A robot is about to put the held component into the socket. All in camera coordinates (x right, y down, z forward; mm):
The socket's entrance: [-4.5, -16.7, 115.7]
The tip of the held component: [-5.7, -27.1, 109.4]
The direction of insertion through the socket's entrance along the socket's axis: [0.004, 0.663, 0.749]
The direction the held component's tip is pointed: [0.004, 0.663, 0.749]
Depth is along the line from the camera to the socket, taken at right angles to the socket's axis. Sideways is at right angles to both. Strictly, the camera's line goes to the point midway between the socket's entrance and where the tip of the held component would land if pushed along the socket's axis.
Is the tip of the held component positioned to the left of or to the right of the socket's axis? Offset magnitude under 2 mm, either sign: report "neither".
neither
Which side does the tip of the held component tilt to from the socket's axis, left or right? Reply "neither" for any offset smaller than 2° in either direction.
neither
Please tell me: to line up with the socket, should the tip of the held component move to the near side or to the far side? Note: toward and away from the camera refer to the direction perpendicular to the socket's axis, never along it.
near side
